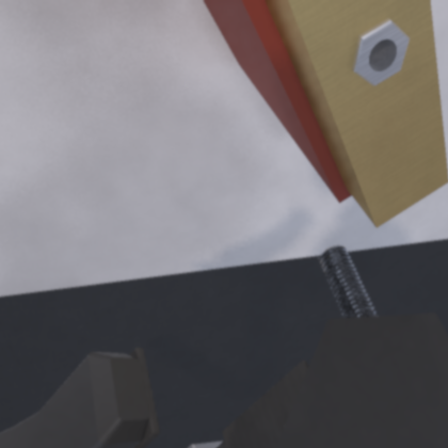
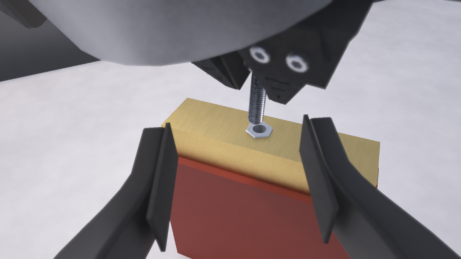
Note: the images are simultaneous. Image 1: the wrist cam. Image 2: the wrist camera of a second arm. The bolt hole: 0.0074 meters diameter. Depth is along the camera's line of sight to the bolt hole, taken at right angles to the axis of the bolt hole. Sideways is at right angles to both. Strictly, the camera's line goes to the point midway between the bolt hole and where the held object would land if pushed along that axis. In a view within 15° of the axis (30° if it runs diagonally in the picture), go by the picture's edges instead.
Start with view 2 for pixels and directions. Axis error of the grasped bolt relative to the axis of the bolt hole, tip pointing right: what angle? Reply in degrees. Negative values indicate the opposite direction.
-3
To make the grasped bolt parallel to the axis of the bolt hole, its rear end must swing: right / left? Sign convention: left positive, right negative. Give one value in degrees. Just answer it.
+3
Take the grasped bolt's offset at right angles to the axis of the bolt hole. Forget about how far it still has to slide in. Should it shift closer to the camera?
No
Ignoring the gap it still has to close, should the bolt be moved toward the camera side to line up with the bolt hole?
No
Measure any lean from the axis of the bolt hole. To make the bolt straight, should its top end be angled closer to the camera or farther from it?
It should be angled farther from the camera.
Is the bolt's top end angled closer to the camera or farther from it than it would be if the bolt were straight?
It's angled closer to the camera.
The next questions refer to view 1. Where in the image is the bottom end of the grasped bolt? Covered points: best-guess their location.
x=331, y=253
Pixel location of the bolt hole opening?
x=383, y=55
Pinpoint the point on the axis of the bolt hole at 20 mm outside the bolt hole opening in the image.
x=433, y=101
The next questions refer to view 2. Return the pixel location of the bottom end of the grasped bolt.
x=255, y=119
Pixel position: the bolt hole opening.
x=259, y=128
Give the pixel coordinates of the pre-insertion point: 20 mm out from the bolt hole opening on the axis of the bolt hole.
x=261, y=97
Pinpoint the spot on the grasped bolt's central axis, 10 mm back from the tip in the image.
x=257, y=100
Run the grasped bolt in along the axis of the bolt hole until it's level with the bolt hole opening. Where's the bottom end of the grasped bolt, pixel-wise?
x=252, y=176
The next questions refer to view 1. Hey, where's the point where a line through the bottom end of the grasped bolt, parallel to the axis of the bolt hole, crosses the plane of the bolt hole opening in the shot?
x=269, y=158
